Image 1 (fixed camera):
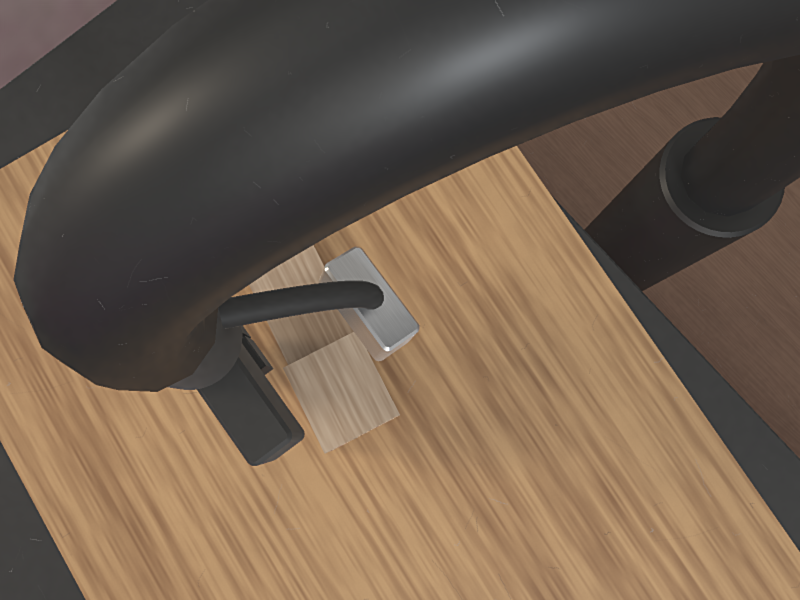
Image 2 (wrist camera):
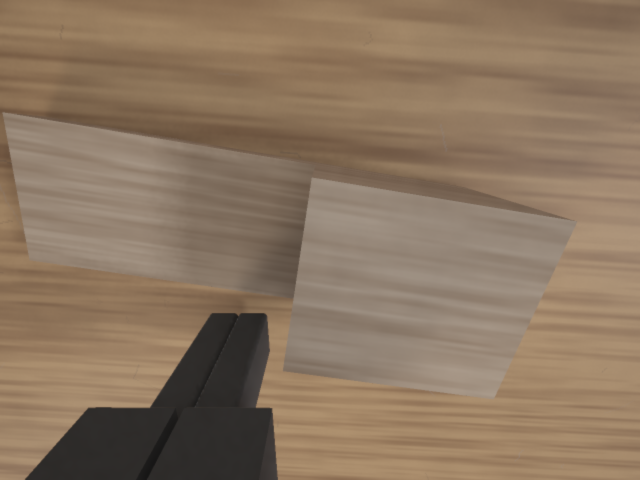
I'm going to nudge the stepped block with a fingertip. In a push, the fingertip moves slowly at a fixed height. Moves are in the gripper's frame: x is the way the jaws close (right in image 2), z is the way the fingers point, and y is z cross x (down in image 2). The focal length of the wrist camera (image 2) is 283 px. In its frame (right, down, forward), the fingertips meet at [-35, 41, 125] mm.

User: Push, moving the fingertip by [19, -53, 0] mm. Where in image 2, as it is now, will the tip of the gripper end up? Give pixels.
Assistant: [276, 216]

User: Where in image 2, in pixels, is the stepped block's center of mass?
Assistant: [314, 243]

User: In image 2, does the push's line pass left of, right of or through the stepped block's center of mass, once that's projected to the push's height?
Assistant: Left of it

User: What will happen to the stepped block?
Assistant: It slides, and turns clockwise by about 25° (seen from above).
